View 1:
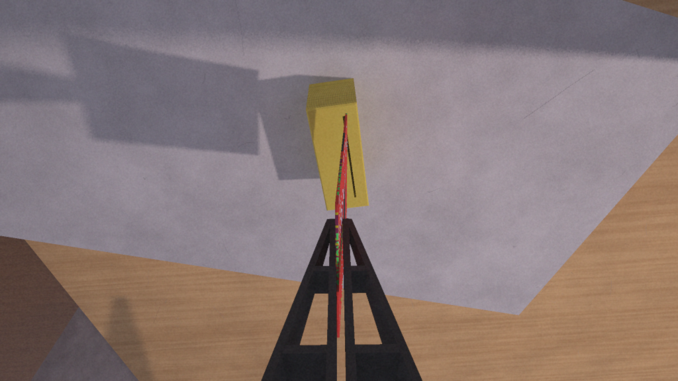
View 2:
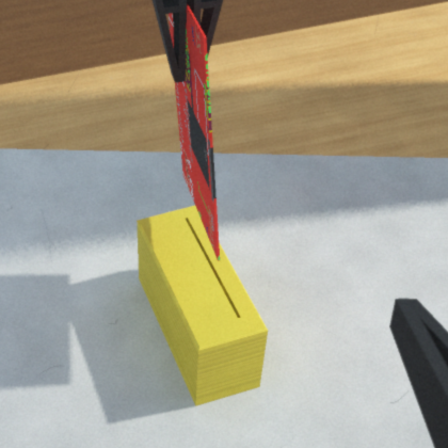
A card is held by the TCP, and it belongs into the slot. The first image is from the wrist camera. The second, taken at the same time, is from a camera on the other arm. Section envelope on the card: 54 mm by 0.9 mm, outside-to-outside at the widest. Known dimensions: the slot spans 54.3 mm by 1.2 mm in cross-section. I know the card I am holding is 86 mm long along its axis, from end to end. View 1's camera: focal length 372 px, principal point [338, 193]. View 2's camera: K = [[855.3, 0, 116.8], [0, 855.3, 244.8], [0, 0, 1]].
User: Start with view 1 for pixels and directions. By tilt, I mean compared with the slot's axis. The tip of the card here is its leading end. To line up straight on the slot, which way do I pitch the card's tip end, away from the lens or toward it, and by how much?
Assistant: Toward the lens, 8°
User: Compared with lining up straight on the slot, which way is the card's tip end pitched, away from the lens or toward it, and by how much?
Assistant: Away from the lens, 8°
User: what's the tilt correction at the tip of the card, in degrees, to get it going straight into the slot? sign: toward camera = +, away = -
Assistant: +8°
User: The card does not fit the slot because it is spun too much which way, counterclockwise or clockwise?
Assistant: clockwise
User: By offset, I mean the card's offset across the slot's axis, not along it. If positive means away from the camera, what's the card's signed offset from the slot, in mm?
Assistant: -9.0 mm
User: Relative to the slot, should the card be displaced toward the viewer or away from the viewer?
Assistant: Away from the viewer
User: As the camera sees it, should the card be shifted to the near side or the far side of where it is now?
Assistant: the far side
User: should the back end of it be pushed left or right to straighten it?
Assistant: right
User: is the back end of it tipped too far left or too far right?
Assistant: left
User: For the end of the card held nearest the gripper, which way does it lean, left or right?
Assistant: left
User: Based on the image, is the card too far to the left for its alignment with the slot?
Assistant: Yes
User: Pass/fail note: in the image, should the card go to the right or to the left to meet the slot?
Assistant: To the right
